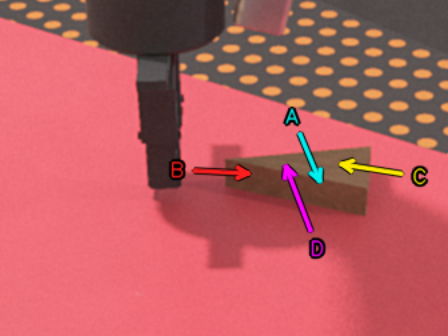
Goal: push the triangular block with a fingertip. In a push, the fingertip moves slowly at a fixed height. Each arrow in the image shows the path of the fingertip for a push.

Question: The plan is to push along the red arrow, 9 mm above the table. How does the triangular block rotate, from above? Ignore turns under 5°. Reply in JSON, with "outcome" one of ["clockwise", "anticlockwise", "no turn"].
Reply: {"outcome": "no turn"}
